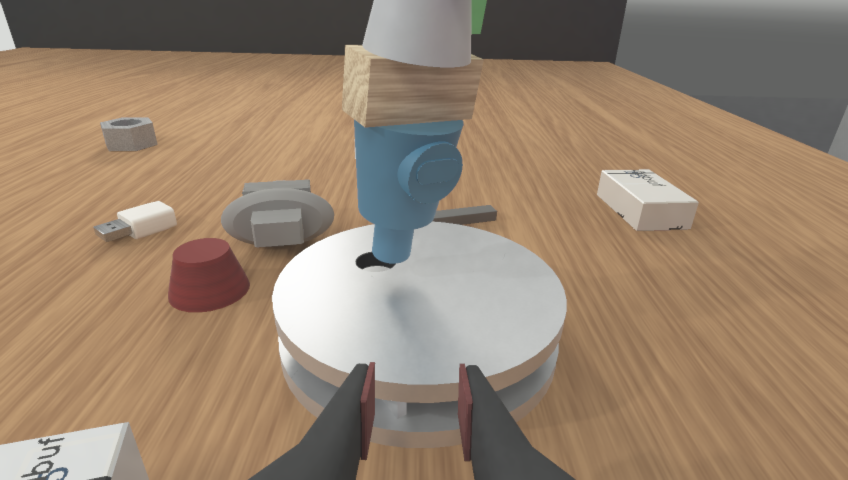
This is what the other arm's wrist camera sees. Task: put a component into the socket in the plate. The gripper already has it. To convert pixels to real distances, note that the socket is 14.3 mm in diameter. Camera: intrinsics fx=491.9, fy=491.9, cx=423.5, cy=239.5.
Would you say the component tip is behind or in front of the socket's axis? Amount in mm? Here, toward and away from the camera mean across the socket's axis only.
in front, 7.2 mm
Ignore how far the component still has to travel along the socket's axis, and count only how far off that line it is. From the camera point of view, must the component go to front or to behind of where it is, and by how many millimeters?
To behind, 7.2 mm
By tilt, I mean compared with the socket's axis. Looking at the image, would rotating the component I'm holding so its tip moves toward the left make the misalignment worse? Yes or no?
Yes
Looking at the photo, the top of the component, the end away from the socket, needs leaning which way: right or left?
left
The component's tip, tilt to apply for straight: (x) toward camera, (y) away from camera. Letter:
x
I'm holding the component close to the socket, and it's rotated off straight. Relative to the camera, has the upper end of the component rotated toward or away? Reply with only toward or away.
toward
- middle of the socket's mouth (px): (376, 261)
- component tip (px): (391, 252)
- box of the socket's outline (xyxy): [356, 251, 395, 271]
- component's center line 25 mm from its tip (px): (399, 187)
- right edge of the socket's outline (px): (395, 260)
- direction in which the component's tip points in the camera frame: [-0.14, 0.84, 0.52]
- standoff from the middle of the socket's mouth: 7.3 mm
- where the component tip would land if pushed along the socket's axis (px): (391, 271)
